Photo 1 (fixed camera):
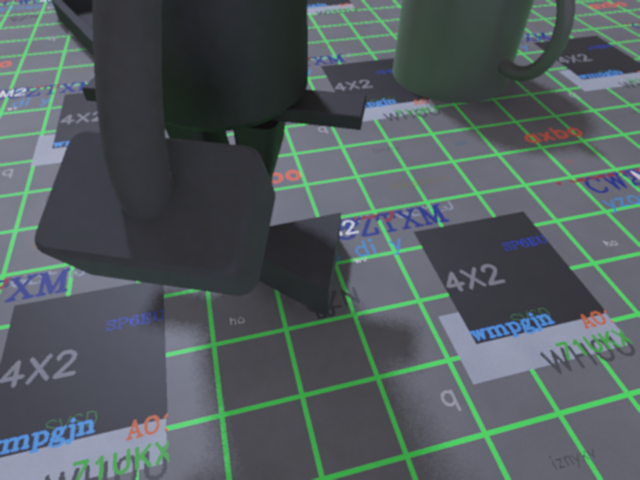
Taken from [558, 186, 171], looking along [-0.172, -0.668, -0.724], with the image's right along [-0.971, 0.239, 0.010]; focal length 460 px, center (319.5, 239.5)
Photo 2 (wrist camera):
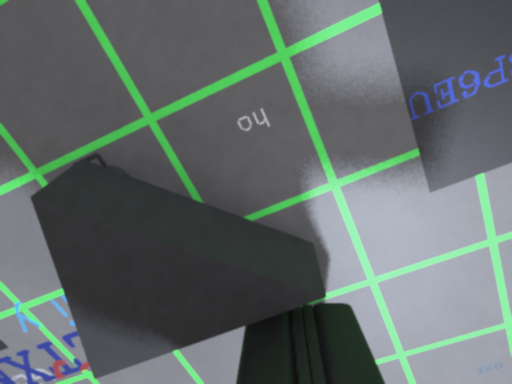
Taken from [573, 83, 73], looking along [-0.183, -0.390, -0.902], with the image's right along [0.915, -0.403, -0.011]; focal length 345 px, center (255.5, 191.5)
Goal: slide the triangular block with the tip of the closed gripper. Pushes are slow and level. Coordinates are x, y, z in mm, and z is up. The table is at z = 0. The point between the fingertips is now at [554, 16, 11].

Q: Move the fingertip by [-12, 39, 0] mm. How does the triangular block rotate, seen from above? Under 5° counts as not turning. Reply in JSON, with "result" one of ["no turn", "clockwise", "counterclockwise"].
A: {"result": "counterclockwise"}
